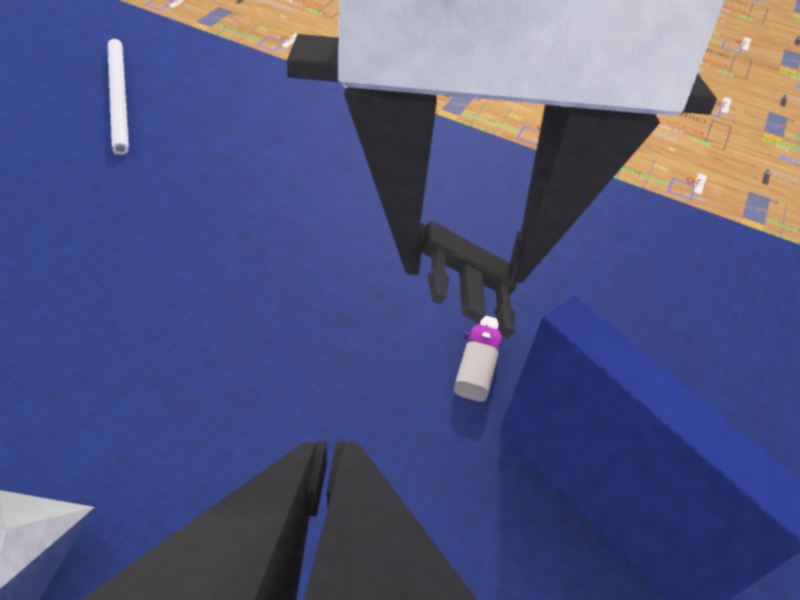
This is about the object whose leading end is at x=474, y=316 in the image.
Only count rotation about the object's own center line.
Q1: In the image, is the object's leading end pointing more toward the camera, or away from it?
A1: Toward
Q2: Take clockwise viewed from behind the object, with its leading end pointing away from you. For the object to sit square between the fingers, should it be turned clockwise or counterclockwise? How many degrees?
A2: Clockwise, 27.6°
